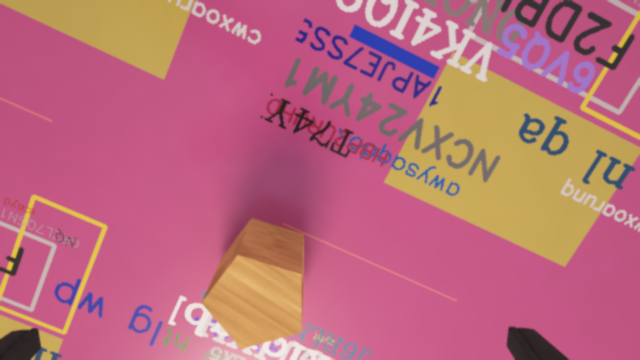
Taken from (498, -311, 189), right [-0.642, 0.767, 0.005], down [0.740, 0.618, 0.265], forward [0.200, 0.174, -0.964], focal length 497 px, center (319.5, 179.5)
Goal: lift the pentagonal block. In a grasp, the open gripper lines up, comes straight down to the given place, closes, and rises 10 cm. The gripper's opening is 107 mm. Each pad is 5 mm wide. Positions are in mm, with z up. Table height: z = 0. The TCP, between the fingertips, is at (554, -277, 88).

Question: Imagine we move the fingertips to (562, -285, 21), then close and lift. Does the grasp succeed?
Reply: No.
